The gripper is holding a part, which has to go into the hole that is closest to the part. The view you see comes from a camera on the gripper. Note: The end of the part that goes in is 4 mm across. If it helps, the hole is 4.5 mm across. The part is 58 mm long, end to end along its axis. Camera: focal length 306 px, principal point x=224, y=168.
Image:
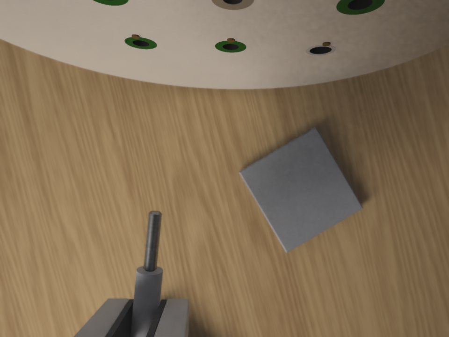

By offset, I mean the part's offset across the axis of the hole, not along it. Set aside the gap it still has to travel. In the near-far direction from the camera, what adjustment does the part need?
Move it nearer the camera.
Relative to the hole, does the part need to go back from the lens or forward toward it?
Forward toward the lens, 5 mm.
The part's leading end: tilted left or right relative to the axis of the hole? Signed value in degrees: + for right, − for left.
3
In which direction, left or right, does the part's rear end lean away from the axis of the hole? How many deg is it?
Left, 3 deg
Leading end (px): x=155, y=211
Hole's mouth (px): x=141, y=43
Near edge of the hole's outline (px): x=140, y=40
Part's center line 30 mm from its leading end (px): x=146, y=308
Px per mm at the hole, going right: 3.7
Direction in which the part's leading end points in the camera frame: [0.10, -0.99, -0.03]
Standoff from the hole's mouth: 48 mm
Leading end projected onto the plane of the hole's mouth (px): x=161, y=51
